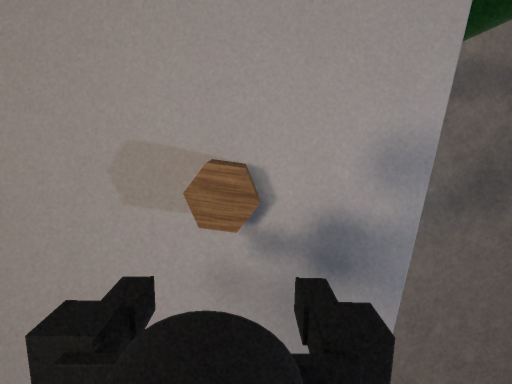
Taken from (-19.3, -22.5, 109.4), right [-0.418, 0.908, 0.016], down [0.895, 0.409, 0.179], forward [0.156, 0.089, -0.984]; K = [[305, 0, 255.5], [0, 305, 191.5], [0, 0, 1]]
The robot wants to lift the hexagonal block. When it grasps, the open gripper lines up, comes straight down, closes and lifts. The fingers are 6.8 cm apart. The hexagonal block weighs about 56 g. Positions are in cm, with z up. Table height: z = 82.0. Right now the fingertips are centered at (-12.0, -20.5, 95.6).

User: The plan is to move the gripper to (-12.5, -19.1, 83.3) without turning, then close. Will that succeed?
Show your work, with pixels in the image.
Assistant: Open fingertips: (215, 223) and (292, 224)
Their height above the table: 1.3 cm
Way in: a finger hits the hexagonal block at (211, 229).
Answer: No
